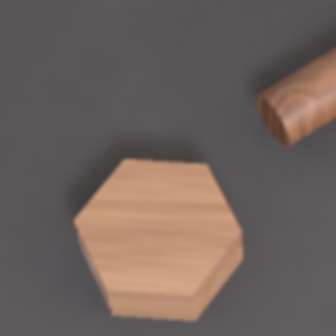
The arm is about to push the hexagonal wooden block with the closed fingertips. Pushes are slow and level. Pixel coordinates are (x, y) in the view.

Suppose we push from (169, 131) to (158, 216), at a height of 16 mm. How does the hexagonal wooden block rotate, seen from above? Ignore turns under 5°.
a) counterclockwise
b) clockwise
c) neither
c
